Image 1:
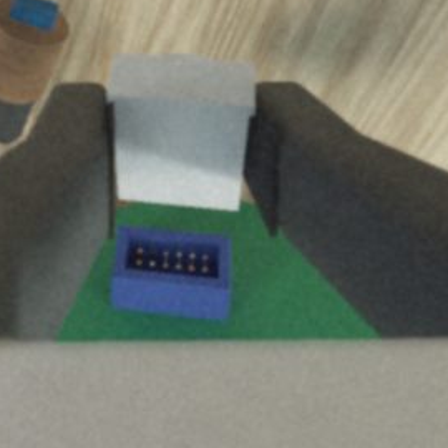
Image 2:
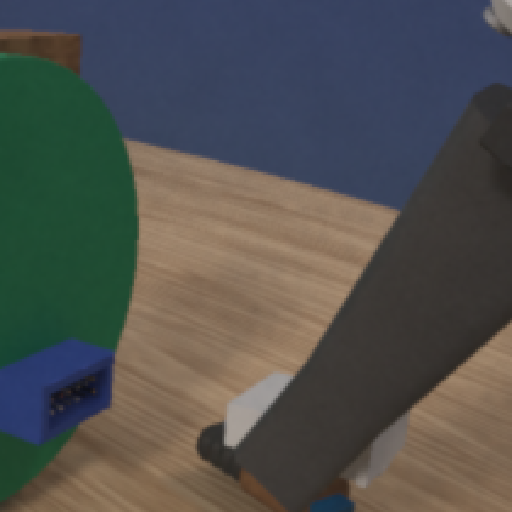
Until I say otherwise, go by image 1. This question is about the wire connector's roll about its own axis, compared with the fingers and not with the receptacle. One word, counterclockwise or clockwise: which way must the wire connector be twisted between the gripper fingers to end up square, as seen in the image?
counterclockwise

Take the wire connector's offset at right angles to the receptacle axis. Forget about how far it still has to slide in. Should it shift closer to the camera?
No

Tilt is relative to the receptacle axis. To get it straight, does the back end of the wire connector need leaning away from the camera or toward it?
Away from the camera

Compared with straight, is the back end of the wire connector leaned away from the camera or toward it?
Toward the camera
